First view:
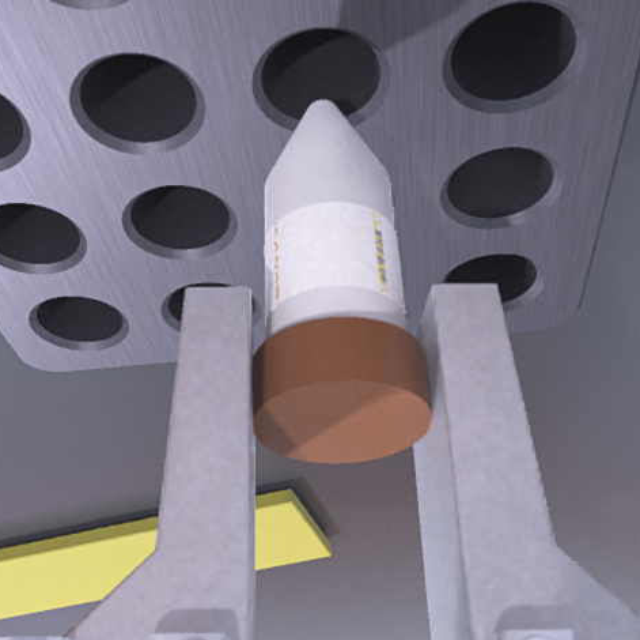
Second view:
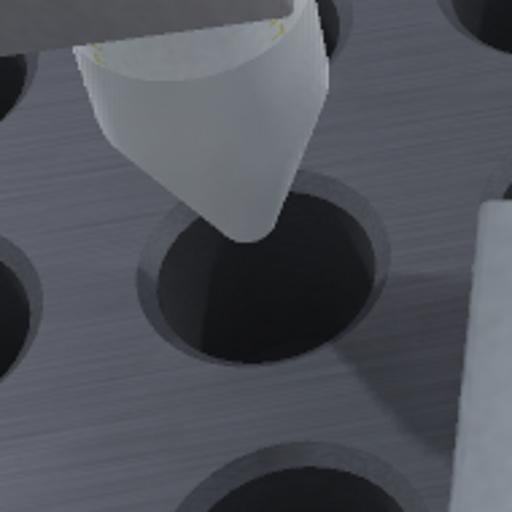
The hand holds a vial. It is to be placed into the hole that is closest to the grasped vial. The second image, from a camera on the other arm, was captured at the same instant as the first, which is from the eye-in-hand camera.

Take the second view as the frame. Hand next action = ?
It's lined up and straight, so push it straight in.

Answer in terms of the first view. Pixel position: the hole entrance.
(321, 84)

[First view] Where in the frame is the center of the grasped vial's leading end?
(322, 111)

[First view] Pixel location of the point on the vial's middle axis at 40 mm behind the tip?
(337, 354)

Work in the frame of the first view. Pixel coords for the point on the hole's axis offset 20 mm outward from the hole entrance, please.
(327, 189)

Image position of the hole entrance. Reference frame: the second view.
(263, 264)

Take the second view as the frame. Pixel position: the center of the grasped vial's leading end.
(248, 221)

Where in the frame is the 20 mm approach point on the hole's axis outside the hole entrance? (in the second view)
(216, 86)

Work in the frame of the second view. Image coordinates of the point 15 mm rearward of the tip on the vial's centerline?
(211, 84)

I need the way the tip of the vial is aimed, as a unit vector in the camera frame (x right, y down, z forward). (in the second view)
[0.04, 0.61, 0.79]

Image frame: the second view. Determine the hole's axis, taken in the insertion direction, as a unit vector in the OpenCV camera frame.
[0.04, 0.61, 0.79]

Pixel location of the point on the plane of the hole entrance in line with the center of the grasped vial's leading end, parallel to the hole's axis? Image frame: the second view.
(260, 263)

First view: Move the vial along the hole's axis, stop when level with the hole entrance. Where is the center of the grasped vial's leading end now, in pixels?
(320, 85)
